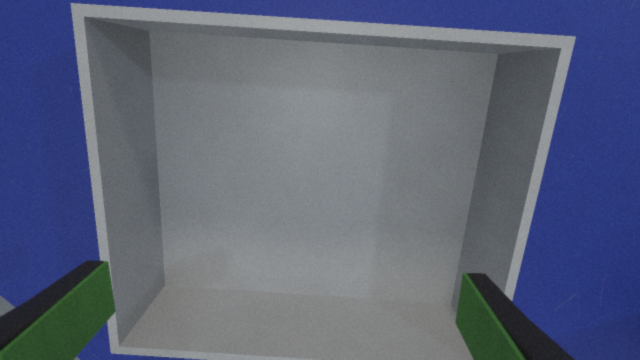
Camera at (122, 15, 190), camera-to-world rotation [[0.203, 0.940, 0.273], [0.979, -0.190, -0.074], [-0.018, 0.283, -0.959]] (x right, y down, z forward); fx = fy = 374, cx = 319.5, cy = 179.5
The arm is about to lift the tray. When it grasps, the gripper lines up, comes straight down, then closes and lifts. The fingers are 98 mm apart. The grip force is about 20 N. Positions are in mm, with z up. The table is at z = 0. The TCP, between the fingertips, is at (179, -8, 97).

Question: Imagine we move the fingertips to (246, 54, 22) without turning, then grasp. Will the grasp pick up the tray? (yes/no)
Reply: yes

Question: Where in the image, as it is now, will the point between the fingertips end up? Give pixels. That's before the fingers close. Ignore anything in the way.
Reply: (450, 300)

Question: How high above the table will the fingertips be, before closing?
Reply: 22 mm
